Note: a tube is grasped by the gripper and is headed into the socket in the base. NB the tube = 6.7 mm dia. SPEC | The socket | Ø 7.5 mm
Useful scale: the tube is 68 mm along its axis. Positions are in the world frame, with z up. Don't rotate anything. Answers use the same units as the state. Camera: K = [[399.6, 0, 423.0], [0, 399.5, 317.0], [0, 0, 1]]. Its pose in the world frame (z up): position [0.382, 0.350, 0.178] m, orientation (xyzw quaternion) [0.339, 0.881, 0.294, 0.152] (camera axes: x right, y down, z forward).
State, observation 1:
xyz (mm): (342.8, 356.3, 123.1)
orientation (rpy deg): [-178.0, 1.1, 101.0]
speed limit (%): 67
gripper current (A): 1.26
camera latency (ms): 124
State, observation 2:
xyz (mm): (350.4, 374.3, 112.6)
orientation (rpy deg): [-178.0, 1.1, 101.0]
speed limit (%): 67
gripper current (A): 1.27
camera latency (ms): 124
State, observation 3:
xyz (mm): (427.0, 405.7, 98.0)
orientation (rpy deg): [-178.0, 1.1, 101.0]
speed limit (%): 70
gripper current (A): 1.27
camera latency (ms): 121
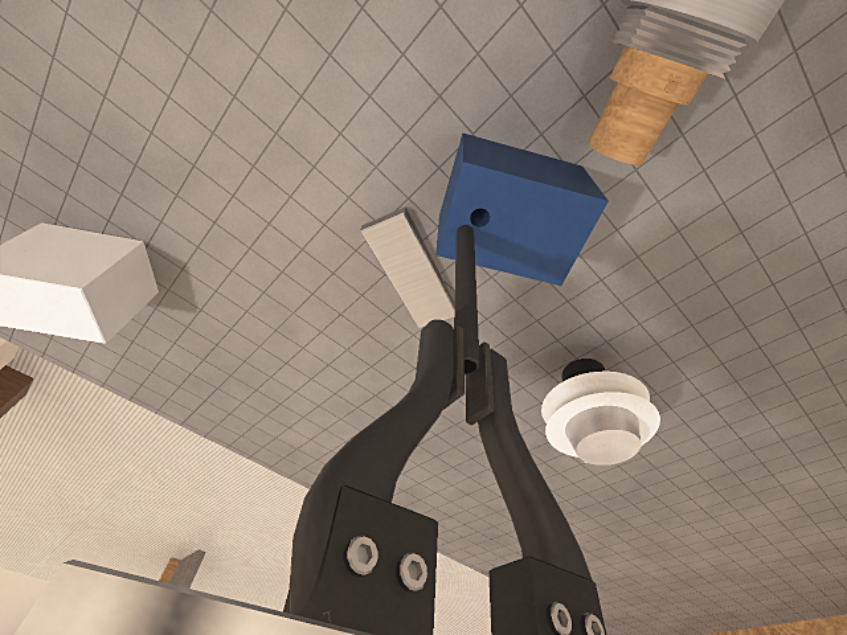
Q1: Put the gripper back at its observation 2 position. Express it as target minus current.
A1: (-76.6, -31.4, 14.6)

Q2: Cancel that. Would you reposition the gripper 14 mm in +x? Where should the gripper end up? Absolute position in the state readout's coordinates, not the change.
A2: (441.0, 405.7, 98.0)

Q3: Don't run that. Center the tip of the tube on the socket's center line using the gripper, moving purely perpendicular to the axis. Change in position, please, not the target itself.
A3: (-7.7, -0.7, 0.0)

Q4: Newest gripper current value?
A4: 1.27 A
